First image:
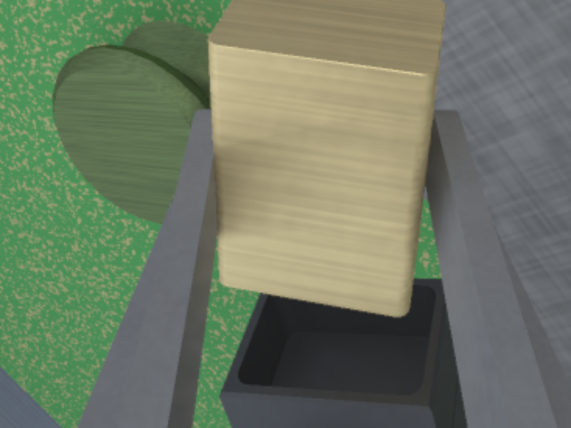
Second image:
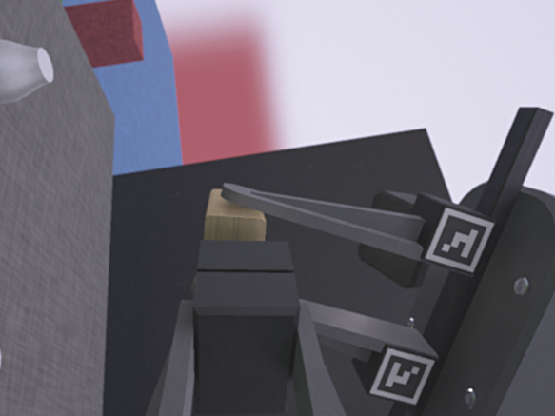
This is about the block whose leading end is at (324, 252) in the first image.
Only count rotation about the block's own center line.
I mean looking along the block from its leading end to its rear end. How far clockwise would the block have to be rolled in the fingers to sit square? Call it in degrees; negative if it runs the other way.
13
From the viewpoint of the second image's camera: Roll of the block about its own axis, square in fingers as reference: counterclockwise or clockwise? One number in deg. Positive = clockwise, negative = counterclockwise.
-13
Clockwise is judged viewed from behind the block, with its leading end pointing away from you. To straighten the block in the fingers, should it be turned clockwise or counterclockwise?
counterclockwise
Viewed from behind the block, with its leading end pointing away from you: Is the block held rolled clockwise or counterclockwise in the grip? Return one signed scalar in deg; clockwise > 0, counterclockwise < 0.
13
